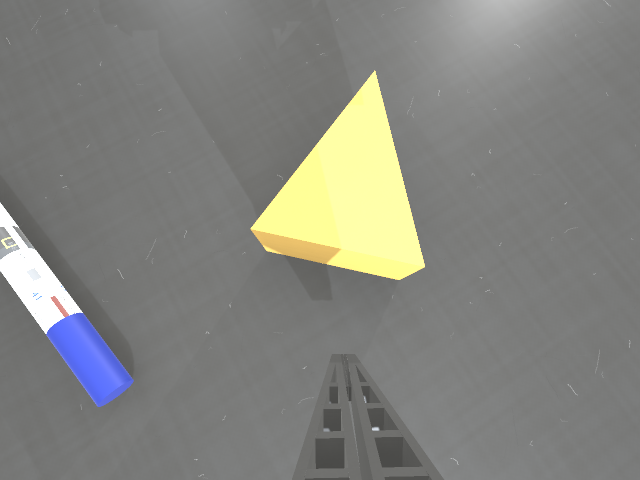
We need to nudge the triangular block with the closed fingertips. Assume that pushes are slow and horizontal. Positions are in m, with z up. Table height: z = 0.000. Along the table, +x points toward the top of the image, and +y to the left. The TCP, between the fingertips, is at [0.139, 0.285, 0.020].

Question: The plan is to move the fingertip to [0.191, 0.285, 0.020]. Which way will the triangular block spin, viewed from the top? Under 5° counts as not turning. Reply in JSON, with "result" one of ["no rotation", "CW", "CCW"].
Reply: {"result": "no rotation"}

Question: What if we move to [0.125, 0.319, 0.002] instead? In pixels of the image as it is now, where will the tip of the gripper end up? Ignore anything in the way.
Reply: [269, 388]

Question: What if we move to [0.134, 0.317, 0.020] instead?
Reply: [268, 372]
